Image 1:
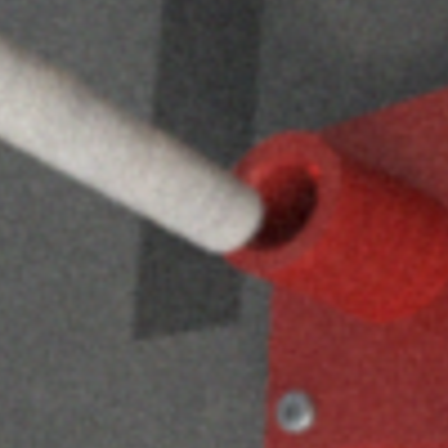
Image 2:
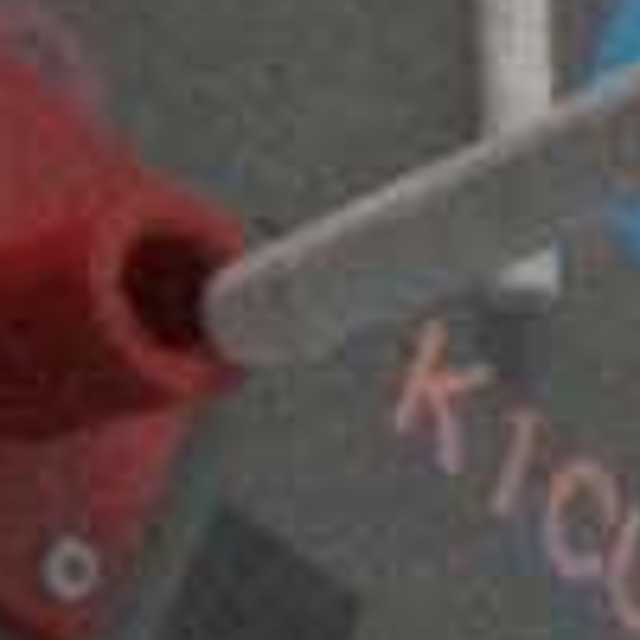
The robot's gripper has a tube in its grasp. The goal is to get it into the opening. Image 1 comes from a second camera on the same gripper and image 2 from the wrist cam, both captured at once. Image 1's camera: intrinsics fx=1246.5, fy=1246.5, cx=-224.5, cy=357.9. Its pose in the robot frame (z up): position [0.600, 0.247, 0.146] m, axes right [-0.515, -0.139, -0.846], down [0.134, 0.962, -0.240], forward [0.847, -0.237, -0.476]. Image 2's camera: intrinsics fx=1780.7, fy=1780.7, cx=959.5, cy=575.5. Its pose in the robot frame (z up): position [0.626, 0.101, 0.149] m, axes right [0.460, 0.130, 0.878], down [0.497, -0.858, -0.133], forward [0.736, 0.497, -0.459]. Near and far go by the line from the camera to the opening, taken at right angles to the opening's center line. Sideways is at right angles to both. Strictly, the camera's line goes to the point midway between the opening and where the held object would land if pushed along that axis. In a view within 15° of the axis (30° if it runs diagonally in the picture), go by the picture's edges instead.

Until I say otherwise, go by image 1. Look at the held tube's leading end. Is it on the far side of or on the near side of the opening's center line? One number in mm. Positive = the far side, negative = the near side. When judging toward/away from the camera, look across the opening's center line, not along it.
4.0
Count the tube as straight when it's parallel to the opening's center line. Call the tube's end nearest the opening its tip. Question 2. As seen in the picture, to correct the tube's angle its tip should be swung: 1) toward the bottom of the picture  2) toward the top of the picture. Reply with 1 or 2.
2
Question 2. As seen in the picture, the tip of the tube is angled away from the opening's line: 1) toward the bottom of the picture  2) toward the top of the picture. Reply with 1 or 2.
1
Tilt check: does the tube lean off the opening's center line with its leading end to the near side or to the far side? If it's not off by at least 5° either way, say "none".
Far side
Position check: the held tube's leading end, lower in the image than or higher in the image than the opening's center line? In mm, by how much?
3.8 mm lower
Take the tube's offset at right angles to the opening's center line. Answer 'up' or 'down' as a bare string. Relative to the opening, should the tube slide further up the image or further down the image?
up
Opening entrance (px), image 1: [275, 202]
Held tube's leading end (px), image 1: [227, 216]
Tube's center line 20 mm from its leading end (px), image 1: [128, 159]
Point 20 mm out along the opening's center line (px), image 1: [158, 149]
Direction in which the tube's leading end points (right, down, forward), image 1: [0.77, 0.26, 0.58]
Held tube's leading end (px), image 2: [254, 317]
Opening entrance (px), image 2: [186, 292]
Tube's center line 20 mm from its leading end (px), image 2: [405, 247]
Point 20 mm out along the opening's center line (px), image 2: [361, 239]
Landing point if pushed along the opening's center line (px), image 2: [239, 322]
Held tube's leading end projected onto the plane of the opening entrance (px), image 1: [237, 220]
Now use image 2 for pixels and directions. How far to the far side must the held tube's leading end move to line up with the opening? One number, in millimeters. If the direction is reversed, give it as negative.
-4.2
